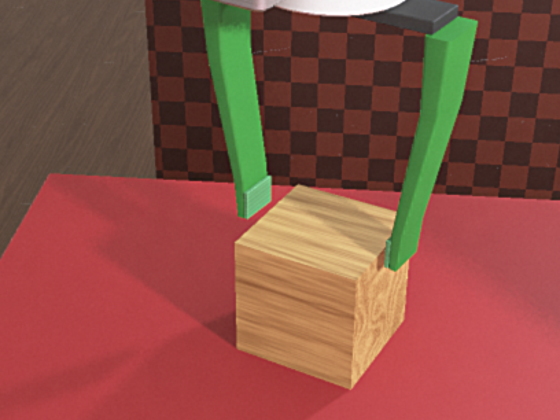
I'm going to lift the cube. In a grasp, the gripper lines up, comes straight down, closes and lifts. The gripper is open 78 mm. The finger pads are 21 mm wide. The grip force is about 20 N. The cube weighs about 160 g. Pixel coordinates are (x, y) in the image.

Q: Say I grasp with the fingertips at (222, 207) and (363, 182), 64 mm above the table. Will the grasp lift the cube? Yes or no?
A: No
